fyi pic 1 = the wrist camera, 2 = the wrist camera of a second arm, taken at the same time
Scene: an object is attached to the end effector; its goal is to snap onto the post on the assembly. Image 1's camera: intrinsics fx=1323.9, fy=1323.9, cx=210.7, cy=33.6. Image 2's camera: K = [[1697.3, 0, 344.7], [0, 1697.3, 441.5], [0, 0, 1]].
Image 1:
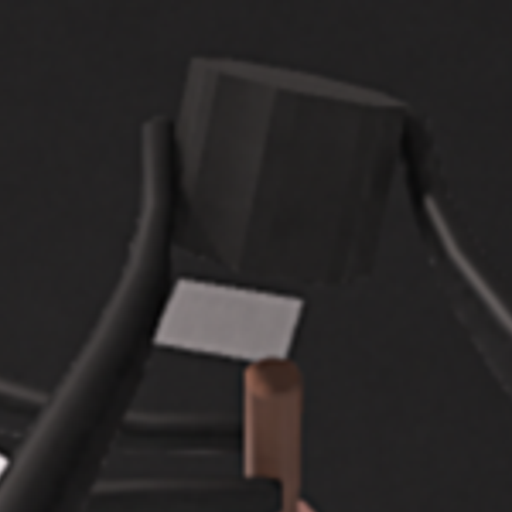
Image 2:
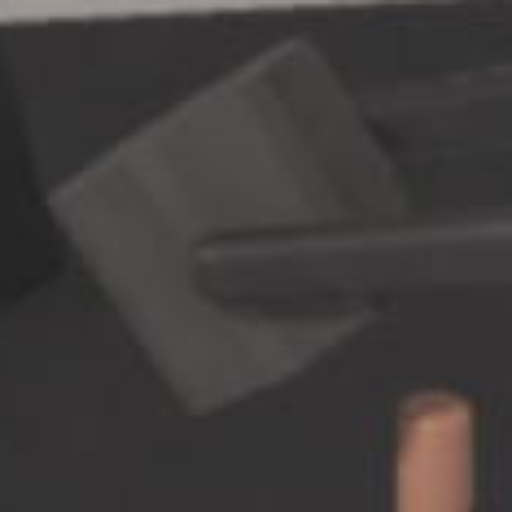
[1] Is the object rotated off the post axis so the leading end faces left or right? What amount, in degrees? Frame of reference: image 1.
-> 12° left
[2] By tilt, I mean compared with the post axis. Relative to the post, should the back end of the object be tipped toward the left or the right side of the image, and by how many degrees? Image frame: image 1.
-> Toward the left side, 12 degrees
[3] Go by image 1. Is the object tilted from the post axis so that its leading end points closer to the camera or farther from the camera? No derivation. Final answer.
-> closer
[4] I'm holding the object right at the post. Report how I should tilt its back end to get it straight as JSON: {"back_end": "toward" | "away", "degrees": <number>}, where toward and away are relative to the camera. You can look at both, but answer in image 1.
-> {"back_end": "toward", "degrees": 30}
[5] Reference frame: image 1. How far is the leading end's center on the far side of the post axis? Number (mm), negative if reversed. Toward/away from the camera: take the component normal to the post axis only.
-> +12
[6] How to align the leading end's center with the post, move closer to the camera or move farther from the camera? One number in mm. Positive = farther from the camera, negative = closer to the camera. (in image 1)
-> -12
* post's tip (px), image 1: (273, 375)
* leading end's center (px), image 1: (263, 251)
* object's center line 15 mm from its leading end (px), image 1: (287, 138)
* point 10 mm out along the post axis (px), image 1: (273, 318)
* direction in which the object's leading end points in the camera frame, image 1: [-0.20, 0.98, 0.07]
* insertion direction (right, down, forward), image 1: [0.02, 0.83, 0.55]
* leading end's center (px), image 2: (308, 327)
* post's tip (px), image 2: (434, 405)
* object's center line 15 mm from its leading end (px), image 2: (220, 189)
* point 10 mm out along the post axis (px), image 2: (434, 310)
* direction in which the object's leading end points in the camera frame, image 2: [0.52, 0.81, 0.26]
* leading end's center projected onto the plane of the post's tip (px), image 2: (311, 419)
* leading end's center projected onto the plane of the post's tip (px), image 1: (263, 306)
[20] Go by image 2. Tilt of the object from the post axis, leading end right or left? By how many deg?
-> 31° right
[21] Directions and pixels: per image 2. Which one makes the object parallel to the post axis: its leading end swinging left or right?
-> left
